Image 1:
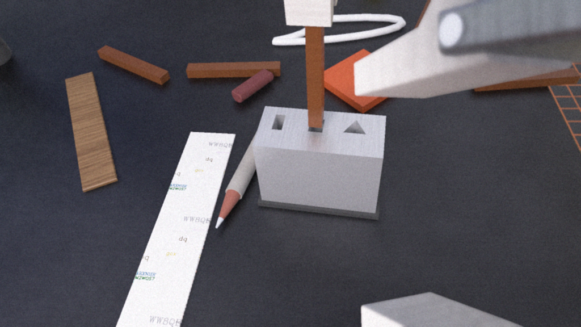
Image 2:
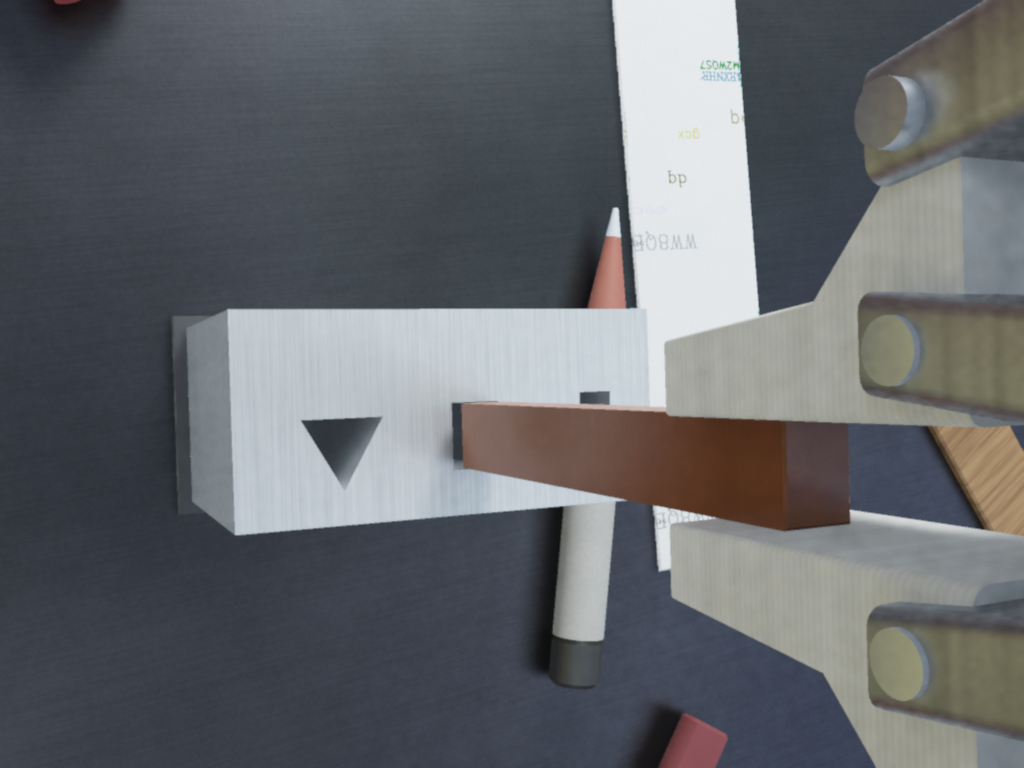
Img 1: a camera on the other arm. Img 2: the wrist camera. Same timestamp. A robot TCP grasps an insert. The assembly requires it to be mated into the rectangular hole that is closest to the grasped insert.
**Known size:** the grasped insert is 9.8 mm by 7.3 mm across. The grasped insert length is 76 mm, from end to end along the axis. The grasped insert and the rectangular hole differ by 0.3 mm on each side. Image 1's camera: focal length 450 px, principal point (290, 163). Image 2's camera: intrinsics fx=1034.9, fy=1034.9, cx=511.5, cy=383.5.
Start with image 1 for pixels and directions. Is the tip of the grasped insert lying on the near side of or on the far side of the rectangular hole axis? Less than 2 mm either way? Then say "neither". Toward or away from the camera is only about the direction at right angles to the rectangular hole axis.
neither
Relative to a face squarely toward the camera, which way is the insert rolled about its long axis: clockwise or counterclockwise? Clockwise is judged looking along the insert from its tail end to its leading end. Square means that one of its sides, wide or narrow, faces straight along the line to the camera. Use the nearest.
Clockwise
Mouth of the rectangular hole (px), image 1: (316, 125)
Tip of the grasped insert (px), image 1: (316, 121)
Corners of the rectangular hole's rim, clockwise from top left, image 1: (310, 118), (324, 119), (322, 132), (307, 131)
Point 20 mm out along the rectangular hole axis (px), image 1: (315, 97)
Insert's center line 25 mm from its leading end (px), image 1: (315, 85)
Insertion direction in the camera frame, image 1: [0.06, 0.66, 0.75]
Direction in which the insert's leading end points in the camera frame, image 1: [0.05, 0.66, 0.75]
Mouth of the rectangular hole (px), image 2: (476, 435)
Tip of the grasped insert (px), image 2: (483, 434)
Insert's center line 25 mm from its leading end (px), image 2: (556, 442)
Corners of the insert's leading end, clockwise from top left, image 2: (460, 403), (504, 401), (506, 464), (462, 467)
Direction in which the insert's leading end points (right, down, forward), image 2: [-0.41, 0.00, 0.91]
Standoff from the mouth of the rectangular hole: 3.2 mm
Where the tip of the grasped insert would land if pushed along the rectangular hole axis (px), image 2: (476, 433)
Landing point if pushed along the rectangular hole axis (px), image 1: (316, 125)
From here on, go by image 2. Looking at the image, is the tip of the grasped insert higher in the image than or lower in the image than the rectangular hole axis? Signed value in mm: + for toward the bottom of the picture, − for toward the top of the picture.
-0.3
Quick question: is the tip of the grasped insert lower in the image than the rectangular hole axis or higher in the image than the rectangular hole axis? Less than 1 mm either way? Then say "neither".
neither
